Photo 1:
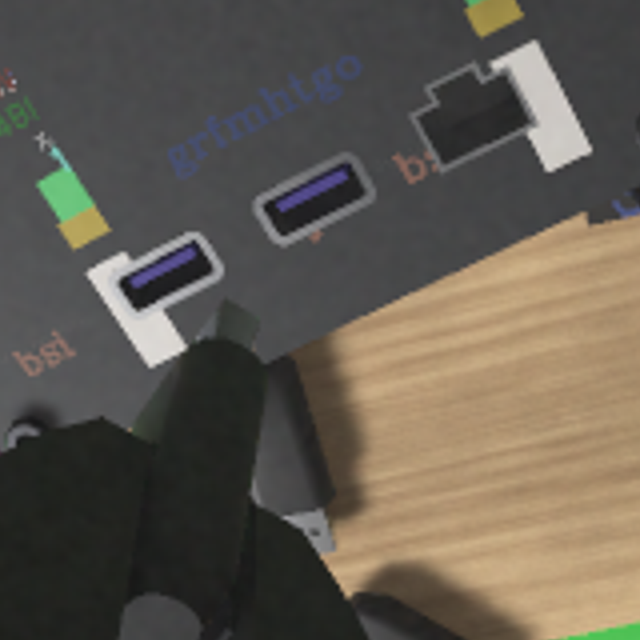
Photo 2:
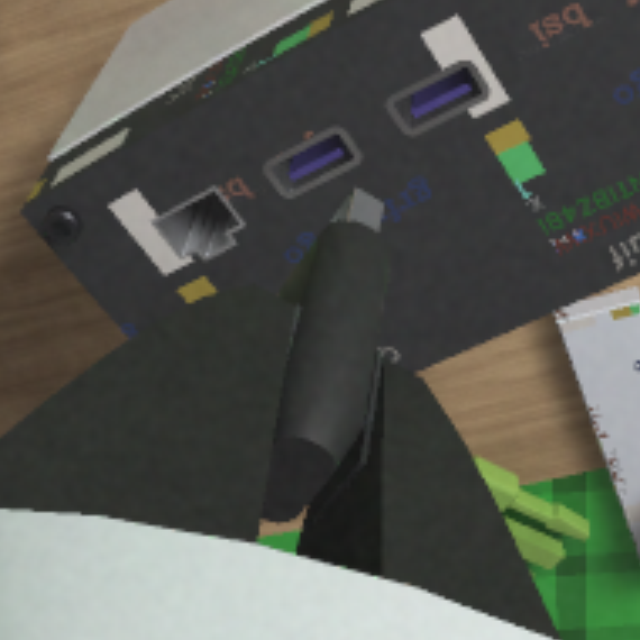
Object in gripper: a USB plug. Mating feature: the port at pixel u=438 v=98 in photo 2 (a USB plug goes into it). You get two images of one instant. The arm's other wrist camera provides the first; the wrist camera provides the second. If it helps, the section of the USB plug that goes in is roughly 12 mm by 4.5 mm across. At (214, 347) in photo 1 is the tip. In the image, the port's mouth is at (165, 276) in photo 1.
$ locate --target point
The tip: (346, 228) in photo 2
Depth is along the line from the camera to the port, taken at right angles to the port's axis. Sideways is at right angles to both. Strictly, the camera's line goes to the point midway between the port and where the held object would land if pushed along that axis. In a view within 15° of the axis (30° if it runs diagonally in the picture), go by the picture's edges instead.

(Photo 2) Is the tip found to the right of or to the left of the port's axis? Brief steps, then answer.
Tip at (346, 228), port at (438, 98)
Gap along the axis ≈ 28.6 mm
Pushed straight in, it lands at (363, 124)
Its miss has a component of 70.5 px to the left
Scale that way ≈ 6.7 px/mm
Offset = 70.5 / 6.7 = 10.5 mm
=> left
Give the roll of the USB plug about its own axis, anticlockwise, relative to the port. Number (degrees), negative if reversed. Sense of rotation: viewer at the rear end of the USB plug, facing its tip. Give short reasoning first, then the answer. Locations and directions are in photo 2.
Across its tip, its midline runs from (331, 219) to (361, 236)
Matched to the port, that would run from (337, 214) to (355, 241)
So it's rolled about 26° anticlockwise
=> 26
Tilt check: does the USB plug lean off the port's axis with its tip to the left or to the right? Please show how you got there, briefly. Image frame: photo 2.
Tip at (346, 228)
30 mm back along its center line: (312, 366)
If it were straight, that would be at (322, 379)
The difference has a component of 10.8 px to the left
At about 9.21 px/mm, that's 10.8 / 9.21 = 1.2 mm
Its rear end leans asin(1.2 / 30) = 2° that way, so its tip points to the right
=> right
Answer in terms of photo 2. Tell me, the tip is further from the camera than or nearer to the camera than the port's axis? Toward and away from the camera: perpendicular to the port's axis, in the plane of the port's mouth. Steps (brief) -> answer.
Photo 2: tip at (346, 228), port at (438, 98)
Photo 1: tip at (214, 347), port at (165, 276)
Let g be the gap along the axis, d the offset away from photo 2's camera, and s the offset to the right in photo 2
s ≈ -10.5 mm
In photo 2 it looks 17.3 mm out along the axis: 0.45 g + 0.89 d + 0.06 s = 17.3
In photo 1 it looks 4.7 mm out along the axis: 0.44 g - 0.85 d + 0.29 s = 4.7
Solving: g = 28.6 mm, d = 5.7 mm
=> further
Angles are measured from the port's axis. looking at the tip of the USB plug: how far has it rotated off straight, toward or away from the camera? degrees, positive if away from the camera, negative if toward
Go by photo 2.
+3°
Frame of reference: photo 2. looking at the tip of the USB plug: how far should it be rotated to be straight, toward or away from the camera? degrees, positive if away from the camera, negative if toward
-3°
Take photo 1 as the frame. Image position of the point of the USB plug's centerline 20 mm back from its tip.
(188, 449)
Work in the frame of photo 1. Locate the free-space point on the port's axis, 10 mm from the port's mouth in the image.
(149, 308)
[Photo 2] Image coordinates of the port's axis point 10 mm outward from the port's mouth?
(436, 130)
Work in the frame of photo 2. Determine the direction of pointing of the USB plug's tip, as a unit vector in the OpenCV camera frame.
[-0.02, -0.50, 0.86]
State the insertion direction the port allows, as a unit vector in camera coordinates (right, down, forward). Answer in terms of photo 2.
[-0.05, -0.55, 0.83]
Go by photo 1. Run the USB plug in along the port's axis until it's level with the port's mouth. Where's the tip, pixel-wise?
(249, 247)
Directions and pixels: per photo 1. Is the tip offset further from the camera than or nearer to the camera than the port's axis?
nearer
